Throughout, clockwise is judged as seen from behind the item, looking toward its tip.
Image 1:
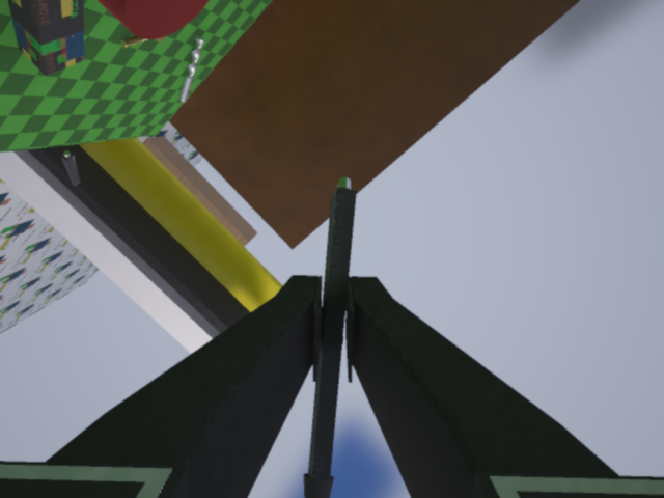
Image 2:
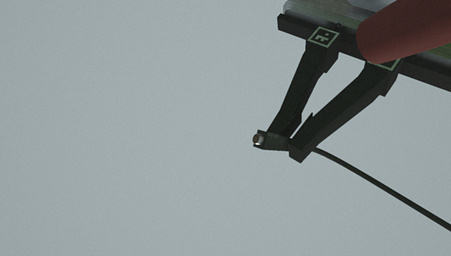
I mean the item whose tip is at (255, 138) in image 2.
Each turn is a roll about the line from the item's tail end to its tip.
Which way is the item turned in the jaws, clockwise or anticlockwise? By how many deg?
Clockwise, 11°

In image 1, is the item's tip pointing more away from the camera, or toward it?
Away

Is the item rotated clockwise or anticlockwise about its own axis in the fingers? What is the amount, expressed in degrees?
Clockwise, 11°
